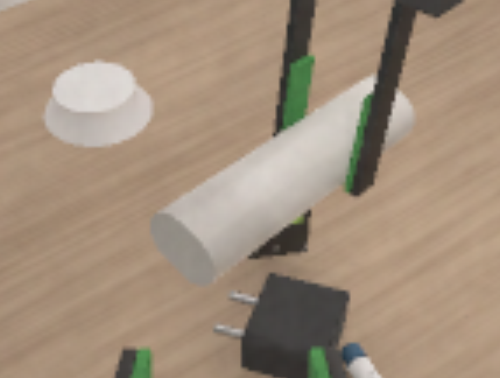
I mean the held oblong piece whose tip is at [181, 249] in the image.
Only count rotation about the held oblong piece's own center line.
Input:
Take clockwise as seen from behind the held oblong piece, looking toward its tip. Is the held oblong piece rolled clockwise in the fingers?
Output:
no
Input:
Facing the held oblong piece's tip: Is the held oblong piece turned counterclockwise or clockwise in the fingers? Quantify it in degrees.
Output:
clockwise, 19.7°
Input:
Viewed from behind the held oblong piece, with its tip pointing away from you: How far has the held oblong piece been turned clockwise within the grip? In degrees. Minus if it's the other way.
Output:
-19.7
